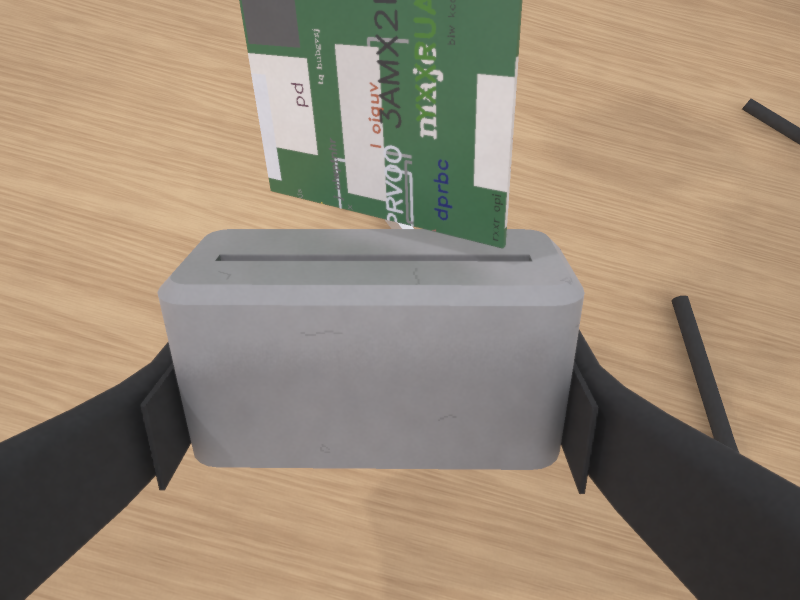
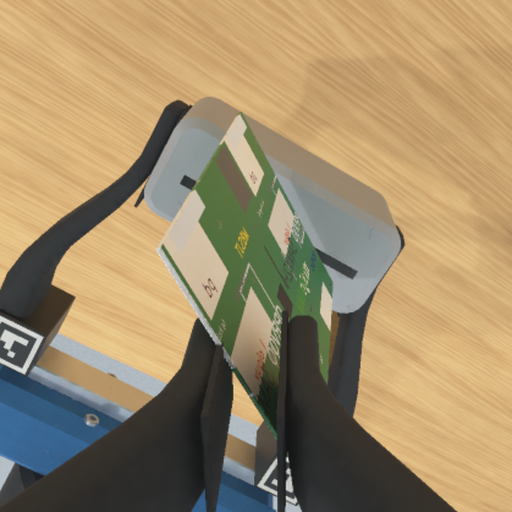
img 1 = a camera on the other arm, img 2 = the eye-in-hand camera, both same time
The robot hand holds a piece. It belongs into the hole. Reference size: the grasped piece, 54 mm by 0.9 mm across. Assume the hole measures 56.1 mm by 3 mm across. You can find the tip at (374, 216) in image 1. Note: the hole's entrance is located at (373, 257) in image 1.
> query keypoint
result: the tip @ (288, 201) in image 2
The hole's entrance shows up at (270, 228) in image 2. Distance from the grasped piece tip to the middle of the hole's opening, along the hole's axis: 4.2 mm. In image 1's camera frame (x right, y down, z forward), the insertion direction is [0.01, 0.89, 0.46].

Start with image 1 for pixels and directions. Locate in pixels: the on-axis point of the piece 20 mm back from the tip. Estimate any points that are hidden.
(367, 109)
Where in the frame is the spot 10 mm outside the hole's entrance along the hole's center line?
(371, 203)
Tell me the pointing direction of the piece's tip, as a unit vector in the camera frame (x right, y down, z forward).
[0.03, 0.84, 0.53]
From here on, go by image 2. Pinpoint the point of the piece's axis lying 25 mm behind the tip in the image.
(279, 238)
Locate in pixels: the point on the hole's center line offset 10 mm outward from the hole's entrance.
(269, 240)
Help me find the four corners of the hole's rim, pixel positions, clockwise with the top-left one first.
(184, 174), (358, 271), (352, 279), (179, 183)
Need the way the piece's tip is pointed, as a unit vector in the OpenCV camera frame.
[0.10, -0.45, 0.89]
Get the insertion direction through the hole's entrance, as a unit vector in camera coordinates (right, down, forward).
[0.03, -0.40, 0.92]
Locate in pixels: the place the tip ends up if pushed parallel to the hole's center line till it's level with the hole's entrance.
(288, 197)
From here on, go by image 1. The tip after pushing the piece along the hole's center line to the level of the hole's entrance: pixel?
(375, 236)
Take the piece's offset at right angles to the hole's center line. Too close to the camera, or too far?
Too far.
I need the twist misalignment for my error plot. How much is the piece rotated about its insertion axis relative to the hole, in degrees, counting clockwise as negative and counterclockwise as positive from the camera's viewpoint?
-33°
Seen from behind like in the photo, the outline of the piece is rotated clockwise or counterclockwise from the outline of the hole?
clockwise
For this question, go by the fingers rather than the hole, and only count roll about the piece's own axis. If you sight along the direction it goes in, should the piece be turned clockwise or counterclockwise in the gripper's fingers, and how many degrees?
Clockwise, 27 degrees
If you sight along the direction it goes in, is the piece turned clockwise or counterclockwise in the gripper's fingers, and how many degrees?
Counterclockwise, 27 degrees
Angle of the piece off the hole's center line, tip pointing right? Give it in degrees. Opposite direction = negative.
2
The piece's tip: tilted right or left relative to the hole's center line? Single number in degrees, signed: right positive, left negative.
2
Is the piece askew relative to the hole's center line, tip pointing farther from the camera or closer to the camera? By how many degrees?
5° farther
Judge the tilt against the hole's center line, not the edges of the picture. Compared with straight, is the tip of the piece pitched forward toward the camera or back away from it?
The tip is pitched back away from the camera.
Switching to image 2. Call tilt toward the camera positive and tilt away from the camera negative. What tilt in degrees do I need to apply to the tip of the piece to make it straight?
-4°
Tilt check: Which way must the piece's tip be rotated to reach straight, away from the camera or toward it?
The tip must be rotated 4° away from the camera.
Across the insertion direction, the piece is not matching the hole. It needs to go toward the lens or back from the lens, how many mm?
Back from the lens, 9.5 mm.
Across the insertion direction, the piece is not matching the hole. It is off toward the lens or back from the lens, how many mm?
Toward the lens, 9.5 mm.
